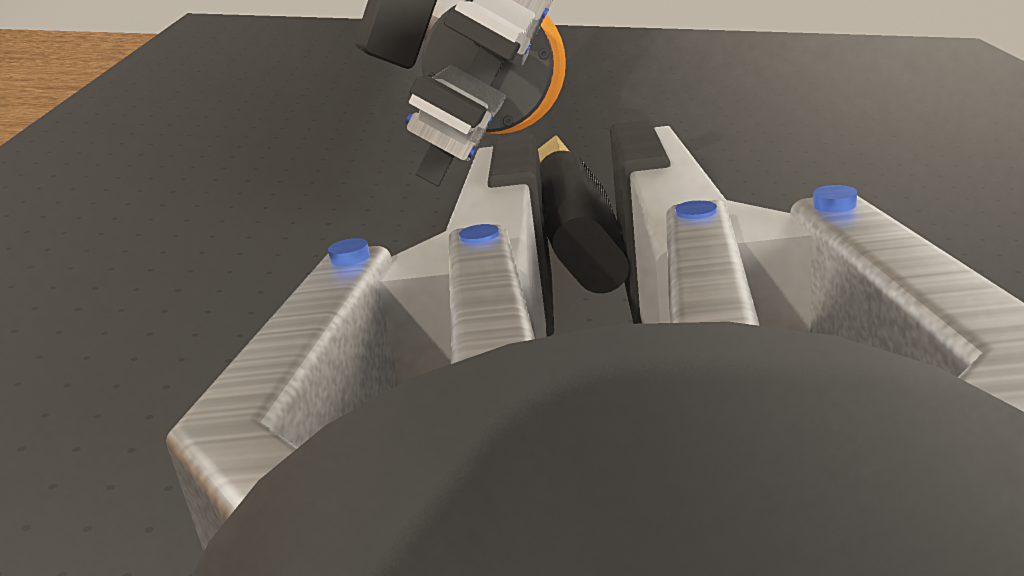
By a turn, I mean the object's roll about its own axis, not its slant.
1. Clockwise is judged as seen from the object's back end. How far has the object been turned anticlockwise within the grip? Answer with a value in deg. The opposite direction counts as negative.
+31.8
